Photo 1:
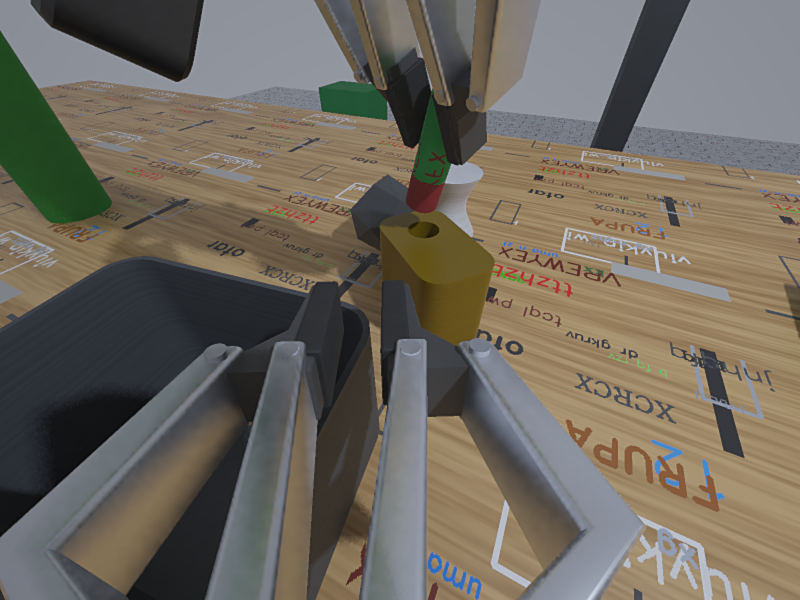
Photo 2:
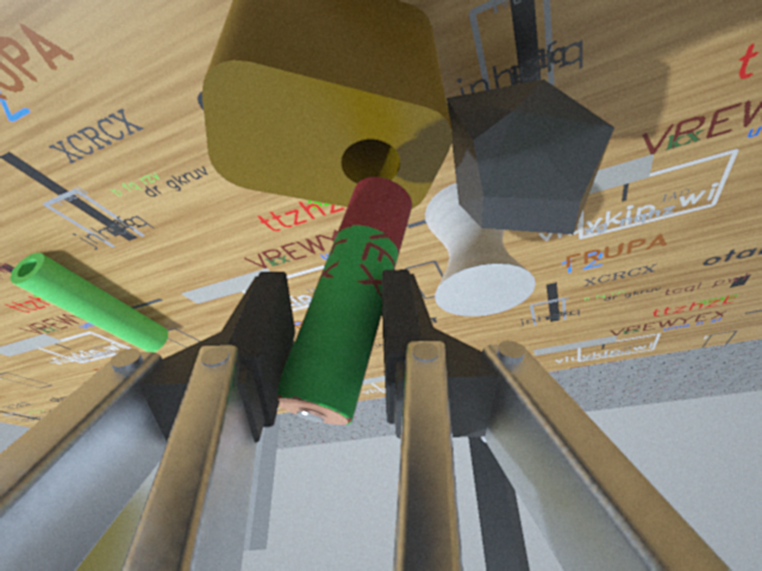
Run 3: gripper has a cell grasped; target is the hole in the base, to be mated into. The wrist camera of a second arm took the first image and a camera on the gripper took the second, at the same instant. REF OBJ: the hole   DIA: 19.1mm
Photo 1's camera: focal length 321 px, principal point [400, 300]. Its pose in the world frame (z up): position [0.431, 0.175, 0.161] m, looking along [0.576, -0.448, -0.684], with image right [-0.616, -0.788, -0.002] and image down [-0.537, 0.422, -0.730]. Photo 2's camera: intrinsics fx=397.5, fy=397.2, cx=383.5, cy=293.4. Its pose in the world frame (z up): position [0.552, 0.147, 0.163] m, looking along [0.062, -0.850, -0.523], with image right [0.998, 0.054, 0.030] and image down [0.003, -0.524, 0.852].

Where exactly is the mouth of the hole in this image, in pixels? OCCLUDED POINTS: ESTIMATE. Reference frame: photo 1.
[423, 229]
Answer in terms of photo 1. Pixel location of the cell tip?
[421, 203]
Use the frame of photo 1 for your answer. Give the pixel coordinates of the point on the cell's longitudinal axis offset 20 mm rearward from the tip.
[430, 171]
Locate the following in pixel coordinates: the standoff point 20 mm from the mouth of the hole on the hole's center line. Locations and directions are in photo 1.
[425, 197]
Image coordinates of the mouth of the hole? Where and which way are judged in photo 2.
[370, 164]
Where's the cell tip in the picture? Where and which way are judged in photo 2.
[382, 199]
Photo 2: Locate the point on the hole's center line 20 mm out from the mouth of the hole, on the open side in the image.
[371, 210]
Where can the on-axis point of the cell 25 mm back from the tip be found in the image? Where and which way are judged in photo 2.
[360, 266]
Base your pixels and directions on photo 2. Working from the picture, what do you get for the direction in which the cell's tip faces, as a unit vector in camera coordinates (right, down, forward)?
[0.24, -0.84, 0.49]
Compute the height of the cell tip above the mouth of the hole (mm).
15.5
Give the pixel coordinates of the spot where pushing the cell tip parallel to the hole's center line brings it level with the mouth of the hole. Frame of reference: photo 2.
[381, 164]
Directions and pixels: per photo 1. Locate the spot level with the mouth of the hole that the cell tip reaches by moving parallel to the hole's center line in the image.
[419, 227]
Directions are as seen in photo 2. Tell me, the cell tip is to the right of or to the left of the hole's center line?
right
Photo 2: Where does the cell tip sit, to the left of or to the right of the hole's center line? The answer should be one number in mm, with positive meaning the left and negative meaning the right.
-3.4
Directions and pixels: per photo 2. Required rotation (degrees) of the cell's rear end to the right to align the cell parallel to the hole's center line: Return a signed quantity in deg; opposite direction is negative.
16
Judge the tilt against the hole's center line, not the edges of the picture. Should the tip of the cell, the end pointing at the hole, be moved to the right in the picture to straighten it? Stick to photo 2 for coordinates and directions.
No
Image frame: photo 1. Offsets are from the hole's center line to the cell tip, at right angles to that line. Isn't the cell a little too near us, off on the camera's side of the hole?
No
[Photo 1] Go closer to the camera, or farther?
Closer.
